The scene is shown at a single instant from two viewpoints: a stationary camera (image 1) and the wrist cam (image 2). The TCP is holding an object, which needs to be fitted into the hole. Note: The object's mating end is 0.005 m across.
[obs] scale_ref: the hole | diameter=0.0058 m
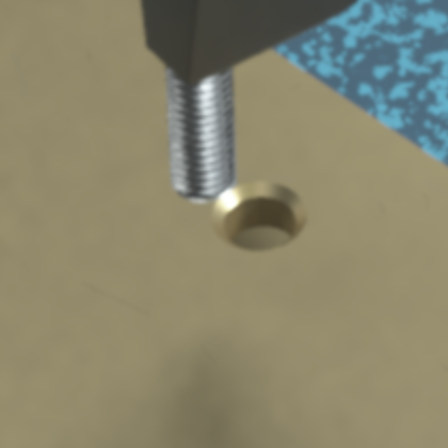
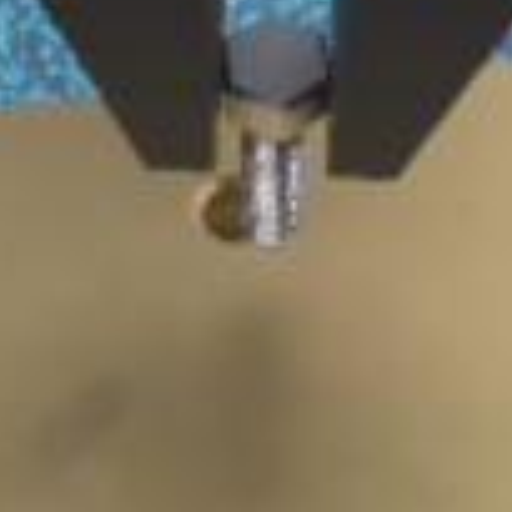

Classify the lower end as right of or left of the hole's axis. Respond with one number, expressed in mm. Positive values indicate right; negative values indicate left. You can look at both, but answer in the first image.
-4
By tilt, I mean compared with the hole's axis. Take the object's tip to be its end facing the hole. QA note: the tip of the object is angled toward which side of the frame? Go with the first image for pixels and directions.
Left
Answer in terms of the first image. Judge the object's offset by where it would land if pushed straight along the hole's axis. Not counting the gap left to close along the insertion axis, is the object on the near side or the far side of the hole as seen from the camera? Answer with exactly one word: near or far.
near
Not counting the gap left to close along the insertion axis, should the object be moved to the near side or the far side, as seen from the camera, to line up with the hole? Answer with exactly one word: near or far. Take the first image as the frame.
far
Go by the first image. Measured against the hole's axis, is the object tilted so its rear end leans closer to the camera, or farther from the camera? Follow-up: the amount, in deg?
farther, 2°
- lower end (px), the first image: (203, 182)
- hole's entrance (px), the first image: (259, 216)
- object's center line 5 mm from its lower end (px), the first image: (201, 133)
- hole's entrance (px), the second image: (231, 210)
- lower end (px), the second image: (269, 225)
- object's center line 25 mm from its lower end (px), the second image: (276, 58)
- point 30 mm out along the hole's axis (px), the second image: (236, 37)
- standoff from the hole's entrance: 11 mm
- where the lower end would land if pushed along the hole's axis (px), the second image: (265, 278)
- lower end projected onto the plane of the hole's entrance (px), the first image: (212, 282)
